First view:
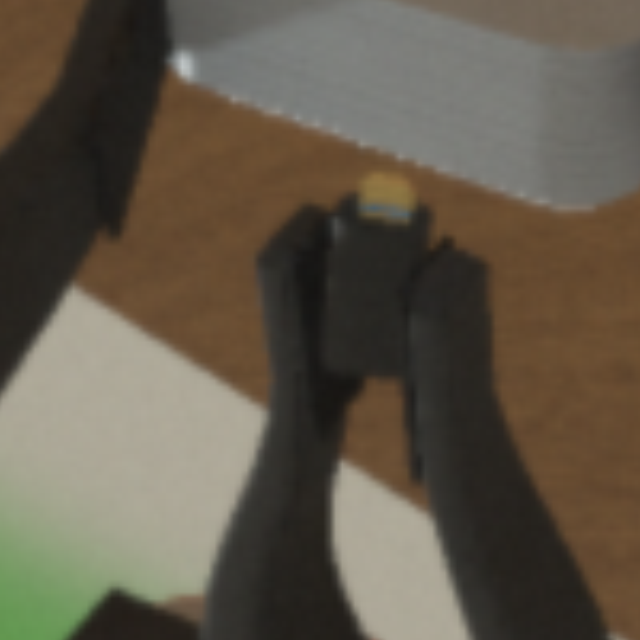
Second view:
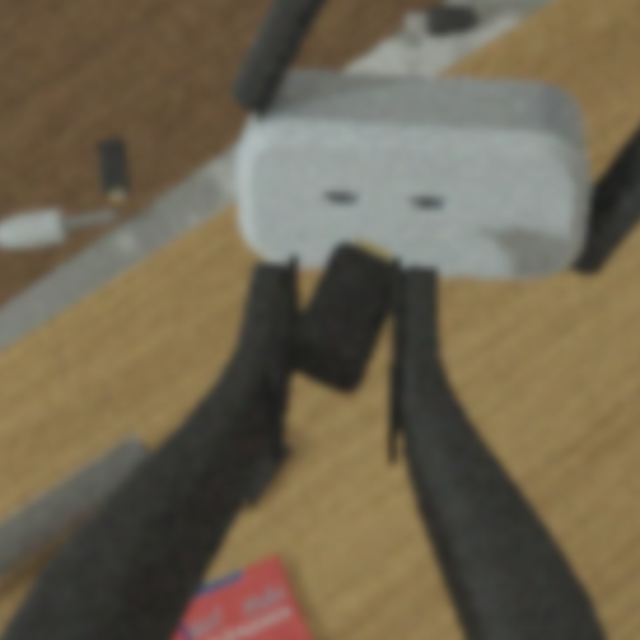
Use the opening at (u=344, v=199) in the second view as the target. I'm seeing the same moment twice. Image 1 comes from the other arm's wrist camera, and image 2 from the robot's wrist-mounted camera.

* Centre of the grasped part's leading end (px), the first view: [389, 179]
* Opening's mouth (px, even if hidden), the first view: [337, 72]
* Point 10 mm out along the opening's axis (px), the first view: [341, 157]
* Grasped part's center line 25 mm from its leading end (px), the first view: [366, 357]
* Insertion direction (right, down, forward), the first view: [0.02, -0.85, -0.53]
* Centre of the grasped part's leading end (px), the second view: [374, 248]
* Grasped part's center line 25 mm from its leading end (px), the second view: [323, 366]
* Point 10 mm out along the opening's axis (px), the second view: [335, 238]
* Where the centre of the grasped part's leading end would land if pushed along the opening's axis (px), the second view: [382, 204]
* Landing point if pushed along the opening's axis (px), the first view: [387, 85]
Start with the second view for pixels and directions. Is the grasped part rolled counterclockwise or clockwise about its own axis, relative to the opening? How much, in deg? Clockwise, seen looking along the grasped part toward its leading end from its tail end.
Can't tell exactly from this view: probably between 52° clockwise and 17° clockwise. I'd look again from closer, or from another side.
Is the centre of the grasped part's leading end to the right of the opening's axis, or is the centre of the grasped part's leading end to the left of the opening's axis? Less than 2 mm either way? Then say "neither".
Right
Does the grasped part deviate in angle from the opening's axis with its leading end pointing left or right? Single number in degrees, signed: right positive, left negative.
7
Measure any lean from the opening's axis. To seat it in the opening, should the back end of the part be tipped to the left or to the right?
right
